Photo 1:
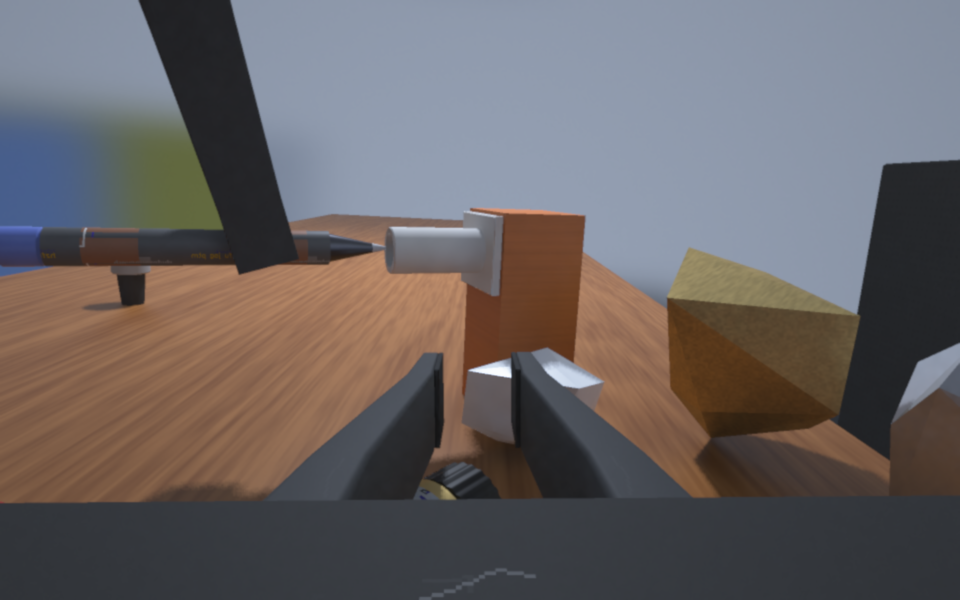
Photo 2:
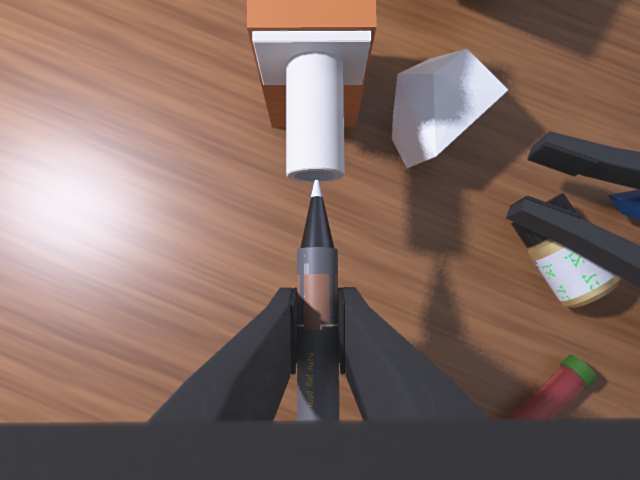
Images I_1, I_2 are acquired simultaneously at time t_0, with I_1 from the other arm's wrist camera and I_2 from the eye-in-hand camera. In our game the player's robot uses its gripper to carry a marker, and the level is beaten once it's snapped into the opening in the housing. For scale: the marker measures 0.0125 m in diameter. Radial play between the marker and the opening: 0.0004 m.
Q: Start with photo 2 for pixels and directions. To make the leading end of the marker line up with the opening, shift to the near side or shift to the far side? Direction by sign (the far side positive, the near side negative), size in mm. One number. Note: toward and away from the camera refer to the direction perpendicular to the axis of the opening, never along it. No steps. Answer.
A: 1.0
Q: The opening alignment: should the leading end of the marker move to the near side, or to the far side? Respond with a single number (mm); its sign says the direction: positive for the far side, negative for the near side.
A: 1.0
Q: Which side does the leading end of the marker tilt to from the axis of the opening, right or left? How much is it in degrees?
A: 0 deg
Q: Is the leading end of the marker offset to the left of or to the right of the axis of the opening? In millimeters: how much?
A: right, 0.4 mm
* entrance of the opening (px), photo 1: (389, 250)
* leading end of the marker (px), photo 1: (385, 248)
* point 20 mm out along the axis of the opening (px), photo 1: (336, 250)
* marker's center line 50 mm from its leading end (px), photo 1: (245, 247)
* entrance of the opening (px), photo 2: (315, 176)
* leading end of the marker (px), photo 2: (316, 180)
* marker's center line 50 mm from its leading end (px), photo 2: (317, 344)
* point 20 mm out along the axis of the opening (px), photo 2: (315, 239)
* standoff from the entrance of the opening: 1.5 mm
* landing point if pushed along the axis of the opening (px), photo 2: (316, 175)
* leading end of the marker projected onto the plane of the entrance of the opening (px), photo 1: (389, 248)
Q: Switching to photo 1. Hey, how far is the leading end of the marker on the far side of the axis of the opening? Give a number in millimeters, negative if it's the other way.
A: -0.6
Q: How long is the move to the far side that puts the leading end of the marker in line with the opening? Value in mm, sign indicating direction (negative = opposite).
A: 0.6
